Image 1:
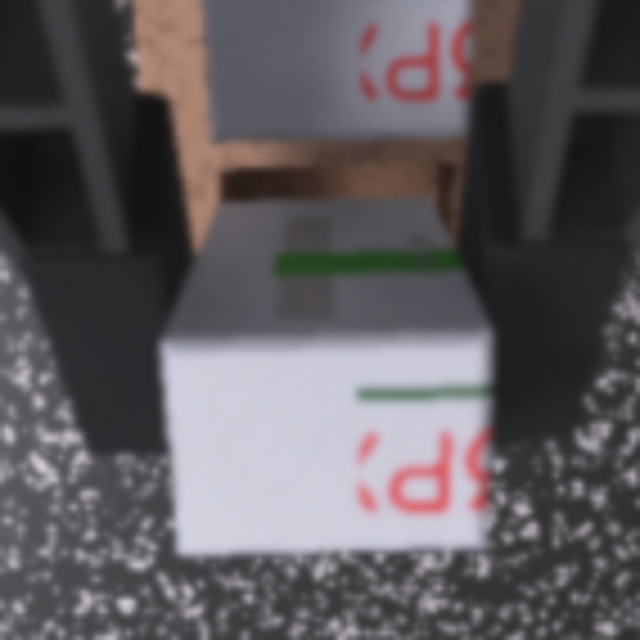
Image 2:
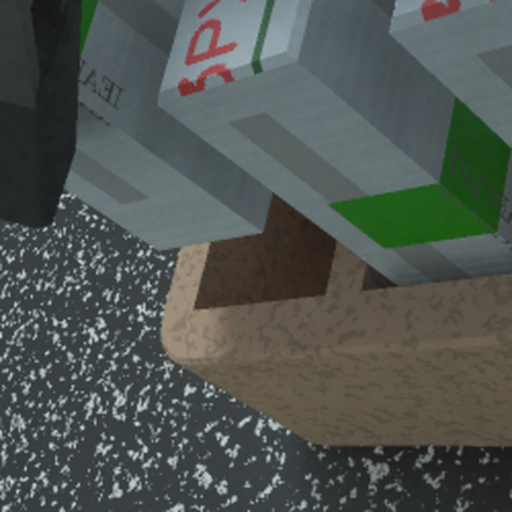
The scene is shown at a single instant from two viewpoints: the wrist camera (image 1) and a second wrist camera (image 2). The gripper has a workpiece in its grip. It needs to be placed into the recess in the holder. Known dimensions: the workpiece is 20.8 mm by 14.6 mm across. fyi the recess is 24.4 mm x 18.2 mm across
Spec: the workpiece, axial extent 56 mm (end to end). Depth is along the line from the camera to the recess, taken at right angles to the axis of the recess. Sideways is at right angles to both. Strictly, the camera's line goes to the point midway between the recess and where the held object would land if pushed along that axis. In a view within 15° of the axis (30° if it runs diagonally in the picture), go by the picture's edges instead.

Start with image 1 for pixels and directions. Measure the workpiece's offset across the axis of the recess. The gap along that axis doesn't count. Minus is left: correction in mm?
1.3 mm
